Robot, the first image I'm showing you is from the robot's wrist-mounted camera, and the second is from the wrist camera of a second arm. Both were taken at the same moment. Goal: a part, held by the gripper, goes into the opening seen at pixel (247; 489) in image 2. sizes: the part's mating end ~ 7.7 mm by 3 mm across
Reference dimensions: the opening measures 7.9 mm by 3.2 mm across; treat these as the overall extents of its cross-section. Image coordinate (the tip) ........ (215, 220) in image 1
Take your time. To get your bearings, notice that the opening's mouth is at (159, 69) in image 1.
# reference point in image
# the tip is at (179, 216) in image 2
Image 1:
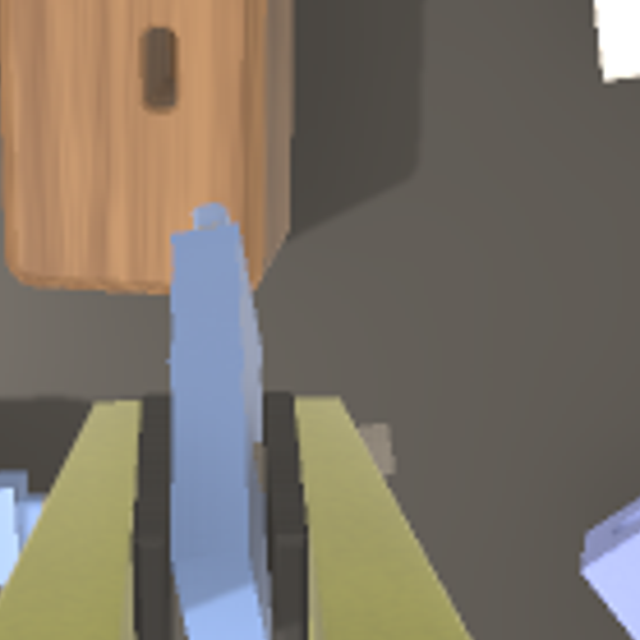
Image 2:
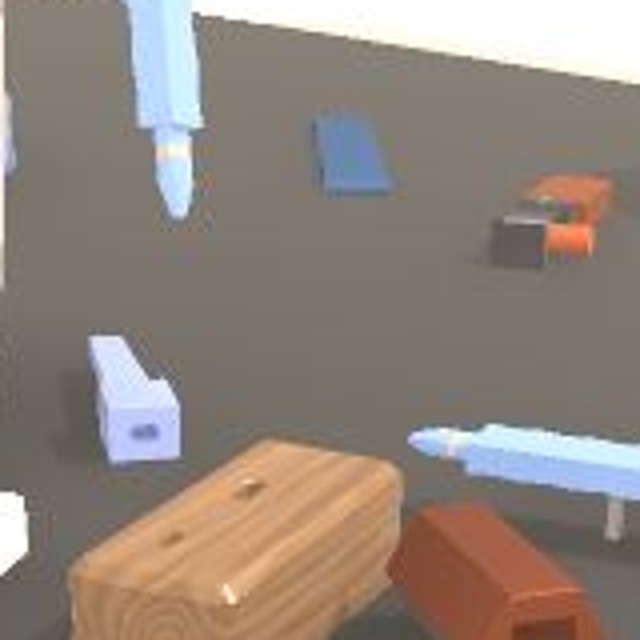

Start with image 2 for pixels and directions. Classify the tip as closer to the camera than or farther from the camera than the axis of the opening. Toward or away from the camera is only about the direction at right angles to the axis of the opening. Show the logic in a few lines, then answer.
Image 2: tip at (179, 216), opening at (247, 489)
Image 1: tip at (215, 220), opening at (159, 69)
Let g be the gap along the axis, d the offset away from image 2's camera, and s the offset to the right in image 2
s ≈ -9.2 mm
In image 2 it looks 39.5 mm out along the axis: 0.94 g + 0.35 d + 0.01 s = 39.5
In image 1 it looks 11.8 mm across the axis (right is positive): 0.96 d - 0.29 s = 11.8
Solving: g = 38.6 mm, d = 9.5 mm
=> Farther

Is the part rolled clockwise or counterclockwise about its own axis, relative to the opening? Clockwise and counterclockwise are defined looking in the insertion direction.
Counterclockwise

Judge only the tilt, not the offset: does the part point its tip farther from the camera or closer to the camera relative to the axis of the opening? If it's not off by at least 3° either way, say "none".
Closer

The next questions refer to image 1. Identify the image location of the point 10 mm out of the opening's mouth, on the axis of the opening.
(138, 92)

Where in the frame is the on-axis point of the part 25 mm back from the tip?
(218, 377)

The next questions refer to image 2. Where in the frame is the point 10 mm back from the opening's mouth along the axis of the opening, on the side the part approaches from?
(246, 426)

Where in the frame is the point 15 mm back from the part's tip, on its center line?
(169, 108)

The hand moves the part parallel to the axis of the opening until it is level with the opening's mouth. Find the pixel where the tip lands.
(187, 468)

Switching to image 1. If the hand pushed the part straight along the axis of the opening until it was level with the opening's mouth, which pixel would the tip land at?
(288, 114)

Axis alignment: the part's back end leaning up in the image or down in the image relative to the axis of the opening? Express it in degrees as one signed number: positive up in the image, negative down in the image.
-12

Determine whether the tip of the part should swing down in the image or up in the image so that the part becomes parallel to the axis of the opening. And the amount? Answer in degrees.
12° down
